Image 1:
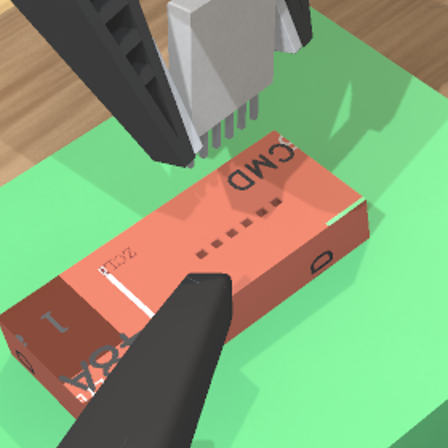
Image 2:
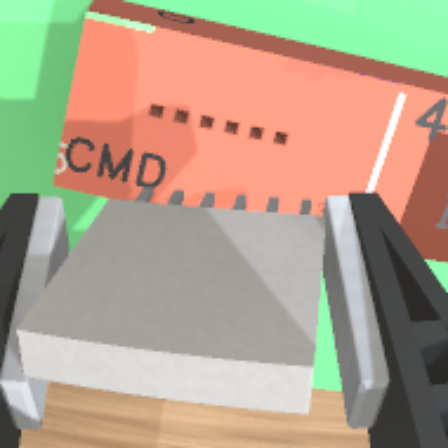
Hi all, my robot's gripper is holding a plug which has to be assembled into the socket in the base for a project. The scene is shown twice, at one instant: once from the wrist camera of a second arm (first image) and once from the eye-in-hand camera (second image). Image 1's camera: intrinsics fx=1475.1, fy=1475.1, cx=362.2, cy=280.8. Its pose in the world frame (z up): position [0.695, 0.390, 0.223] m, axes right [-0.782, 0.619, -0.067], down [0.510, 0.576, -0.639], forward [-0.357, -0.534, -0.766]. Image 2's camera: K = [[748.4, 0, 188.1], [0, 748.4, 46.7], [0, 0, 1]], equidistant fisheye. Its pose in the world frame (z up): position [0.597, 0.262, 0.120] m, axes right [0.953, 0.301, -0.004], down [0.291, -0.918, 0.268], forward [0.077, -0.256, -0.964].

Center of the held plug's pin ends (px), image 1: (222, 141)
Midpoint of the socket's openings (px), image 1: (239, 227)
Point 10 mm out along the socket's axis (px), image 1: (231, 189)
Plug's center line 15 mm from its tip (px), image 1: (223, 67)
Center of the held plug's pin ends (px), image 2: (226, 198)
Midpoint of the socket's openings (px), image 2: (219, 125)
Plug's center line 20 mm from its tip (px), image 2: (190, 294)
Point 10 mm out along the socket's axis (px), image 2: (222, 155)
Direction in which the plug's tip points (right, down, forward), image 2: [0.20, -0.23, 0.95]
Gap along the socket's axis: 21.8 mm
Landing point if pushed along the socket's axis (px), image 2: (219, 125)
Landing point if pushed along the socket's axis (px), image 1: (239, 227)
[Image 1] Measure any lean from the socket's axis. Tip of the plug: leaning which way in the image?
Left
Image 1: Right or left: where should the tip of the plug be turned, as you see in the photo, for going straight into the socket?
right
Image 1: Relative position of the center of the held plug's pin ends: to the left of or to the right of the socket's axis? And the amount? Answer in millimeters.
0.0 mm
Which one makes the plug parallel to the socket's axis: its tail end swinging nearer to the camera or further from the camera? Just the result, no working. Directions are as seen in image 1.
Nearer
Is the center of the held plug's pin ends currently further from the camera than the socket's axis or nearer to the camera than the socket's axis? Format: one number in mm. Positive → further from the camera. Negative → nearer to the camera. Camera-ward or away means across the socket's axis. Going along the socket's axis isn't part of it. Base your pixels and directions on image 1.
-0.1
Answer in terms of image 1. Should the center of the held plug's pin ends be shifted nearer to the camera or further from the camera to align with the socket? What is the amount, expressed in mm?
Further, 0.1 mm
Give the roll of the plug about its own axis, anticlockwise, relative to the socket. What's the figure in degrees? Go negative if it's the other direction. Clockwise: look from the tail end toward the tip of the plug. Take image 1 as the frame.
14
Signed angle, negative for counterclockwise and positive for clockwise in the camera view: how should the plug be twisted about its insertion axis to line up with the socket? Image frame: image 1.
14°
